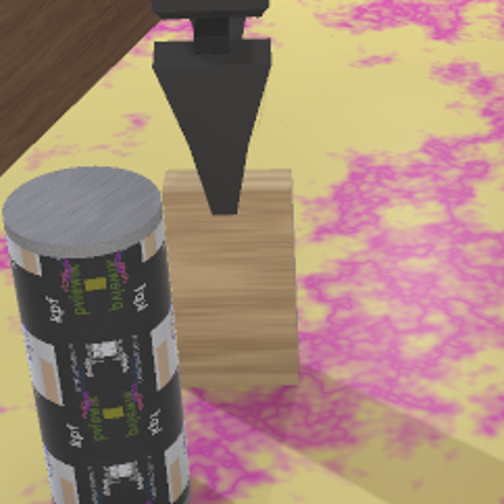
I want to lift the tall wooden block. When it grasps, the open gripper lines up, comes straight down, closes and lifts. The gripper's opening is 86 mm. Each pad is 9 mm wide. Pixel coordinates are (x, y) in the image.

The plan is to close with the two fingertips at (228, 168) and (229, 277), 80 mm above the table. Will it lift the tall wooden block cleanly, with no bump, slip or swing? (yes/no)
yes
